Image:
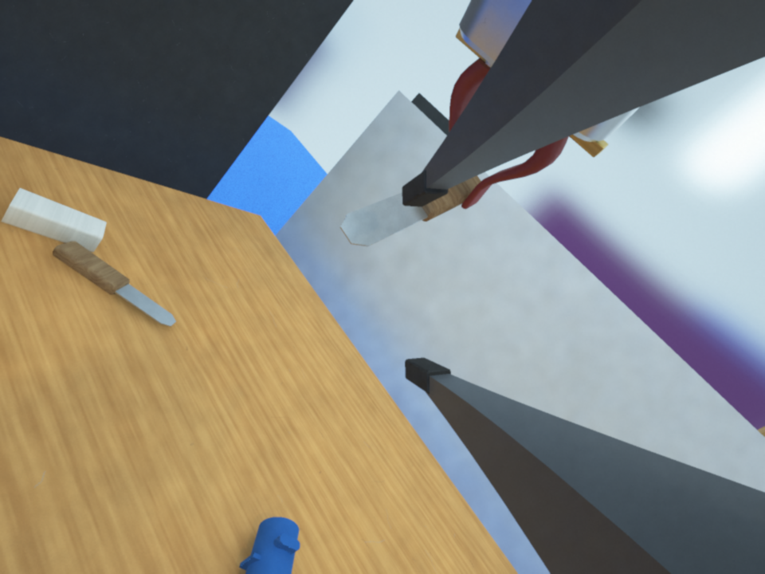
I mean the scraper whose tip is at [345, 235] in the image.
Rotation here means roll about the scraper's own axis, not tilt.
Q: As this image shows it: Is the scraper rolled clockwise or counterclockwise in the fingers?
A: clockwise
